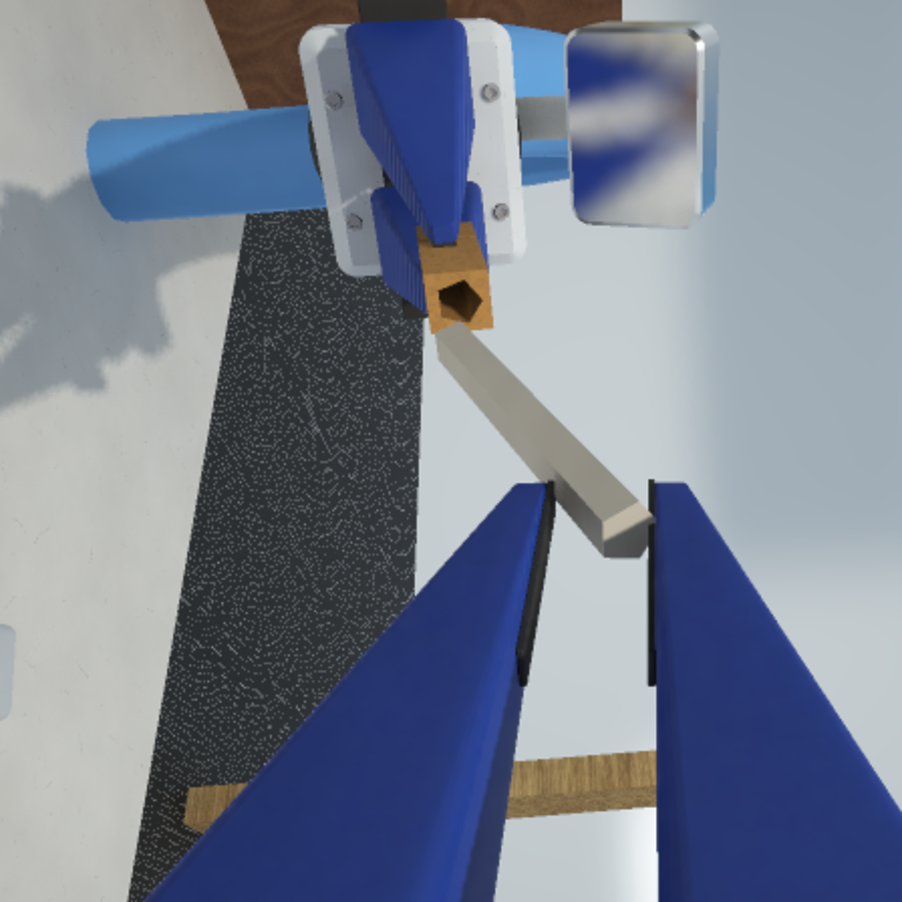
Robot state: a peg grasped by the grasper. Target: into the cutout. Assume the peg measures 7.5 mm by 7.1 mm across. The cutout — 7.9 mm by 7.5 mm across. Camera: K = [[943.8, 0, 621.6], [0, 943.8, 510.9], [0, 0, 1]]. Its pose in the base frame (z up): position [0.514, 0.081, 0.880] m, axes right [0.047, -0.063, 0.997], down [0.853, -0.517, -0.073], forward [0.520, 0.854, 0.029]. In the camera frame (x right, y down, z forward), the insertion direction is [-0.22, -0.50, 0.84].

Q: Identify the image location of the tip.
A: (455, 343)
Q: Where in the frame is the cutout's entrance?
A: (459, 302)
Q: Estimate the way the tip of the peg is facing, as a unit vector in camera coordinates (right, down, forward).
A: [-0.43, -0.45, 0.78]
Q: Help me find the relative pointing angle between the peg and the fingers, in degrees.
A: 27
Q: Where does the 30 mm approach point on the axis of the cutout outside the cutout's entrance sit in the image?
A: (474, 365)
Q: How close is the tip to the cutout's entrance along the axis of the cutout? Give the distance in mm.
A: 12.3 mm
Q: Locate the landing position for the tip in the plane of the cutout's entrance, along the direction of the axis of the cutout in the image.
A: (450, 319)
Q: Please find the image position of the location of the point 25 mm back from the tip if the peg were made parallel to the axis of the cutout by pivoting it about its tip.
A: (468, 404)
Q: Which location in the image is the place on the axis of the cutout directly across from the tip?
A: (464, 325)
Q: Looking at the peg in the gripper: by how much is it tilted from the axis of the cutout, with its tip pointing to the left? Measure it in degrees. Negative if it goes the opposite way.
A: 13
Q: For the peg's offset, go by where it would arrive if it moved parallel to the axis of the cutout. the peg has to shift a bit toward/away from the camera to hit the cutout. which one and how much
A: toward, 2.7 mm
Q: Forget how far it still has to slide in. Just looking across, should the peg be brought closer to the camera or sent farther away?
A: closer
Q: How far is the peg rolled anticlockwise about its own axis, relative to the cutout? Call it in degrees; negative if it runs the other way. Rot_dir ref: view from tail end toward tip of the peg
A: 0
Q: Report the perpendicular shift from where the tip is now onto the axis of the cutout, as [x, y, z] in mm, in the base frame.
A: [-2.8, 0.3, 1.9]
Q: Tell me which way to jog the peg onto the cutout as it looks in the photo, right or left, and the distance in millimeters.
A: Right, 2.1 millimeters
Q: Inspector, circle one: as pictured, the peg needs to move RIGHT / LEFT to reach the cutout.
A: Right
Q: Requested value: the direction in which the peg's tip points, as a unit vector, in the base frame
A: [0.00, 0.93, -0.37]
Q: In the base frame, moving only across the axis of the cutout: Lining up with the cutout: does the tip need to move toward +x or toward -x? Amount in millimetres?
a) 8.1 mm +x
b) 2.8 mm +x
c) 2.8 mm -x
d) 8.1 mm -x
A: c
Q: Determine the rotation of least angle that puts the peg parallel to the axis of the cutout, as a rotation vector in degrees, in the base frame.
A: [13, 0, 0]
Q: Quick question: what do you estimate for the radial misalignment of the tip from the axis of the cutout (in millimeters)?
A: 3.4
